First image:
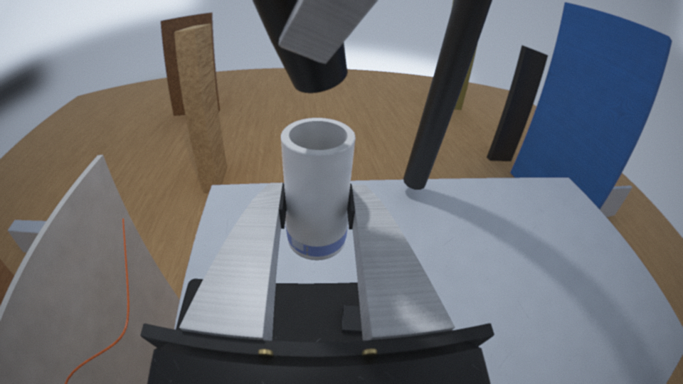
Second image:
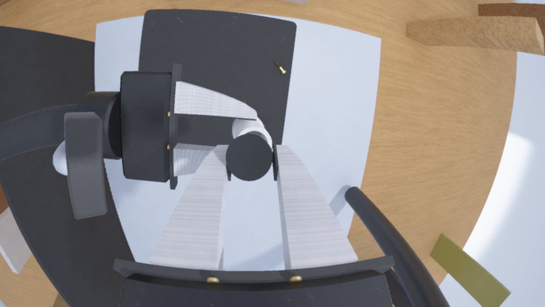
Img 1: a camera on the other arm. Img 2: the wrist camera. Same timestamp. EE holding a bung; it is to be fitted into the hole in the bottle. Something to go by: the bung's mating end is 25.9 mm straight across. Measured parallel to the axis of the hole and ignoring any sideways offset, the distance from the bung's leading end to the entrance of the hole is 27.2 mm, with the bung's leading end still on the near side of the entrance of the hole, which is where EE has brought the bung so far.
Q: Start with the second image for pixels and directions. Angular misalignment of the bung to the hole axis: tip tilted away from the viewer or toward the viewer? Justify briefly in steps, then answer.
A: Tip at (257, 155)
30 mm back along its center line: (252, 156)
If it were straight, that would be at (263, 170)
The difference has a component of 15.7 px toward the viewer
At about 1.44 px/mm, that's 15.7 / 1.44 = 10.9 mm
Its back end leans asin(10.9 / 30) = 21° that way, so its tip points away from the viewer
=> Away
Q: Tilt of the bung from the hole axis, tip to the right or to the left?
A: Right
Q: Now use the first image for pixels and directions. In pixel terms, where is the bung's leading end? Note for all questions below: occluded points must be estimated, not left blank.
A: (320, 75)
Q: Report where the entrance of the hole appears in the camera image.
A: (318, 134)
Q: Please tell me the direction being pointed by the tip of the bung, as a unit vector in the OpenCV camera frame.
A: [0.19, 0.52, 0.83]
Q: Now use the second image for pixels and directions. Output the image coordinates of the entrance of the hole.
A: (253, 145)
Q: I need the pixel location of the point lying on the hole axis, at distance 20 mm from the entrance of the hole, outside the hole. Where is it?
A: (256, 152)
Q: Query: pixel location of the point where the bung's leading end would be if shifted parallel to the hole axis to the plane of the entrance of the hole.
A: (253, 145)
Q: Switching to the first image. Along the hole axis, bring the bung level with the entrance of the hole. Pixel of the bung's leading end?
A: (318, 134)
